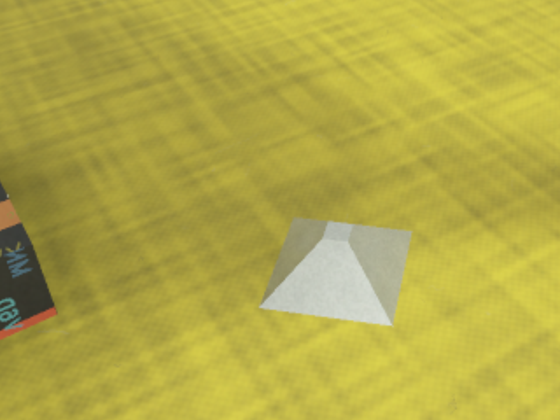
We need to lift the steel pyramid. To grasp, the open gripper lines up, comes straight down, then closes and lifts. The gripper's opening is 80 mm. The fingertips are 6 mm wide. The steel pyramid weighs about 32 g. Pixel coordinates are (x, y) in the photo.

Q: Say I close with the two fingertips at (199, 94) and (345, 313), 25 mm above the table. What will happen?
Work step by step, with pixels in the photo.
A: Way in: clear.
Between the pads: nothing. They close 19 mm short of it.
Answer: The fingers miss it, and close on air.
